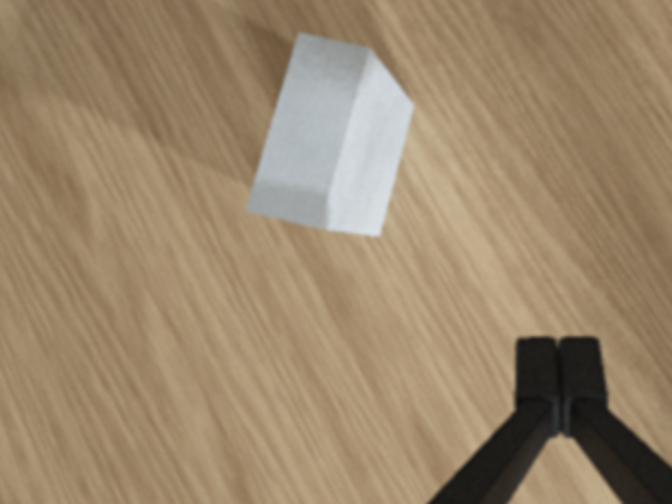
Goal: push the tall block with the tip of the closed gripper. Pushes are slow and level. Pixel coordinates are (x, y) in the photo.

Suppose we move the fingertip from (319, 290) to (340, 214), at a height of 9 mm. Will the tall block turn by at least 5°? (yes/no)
no
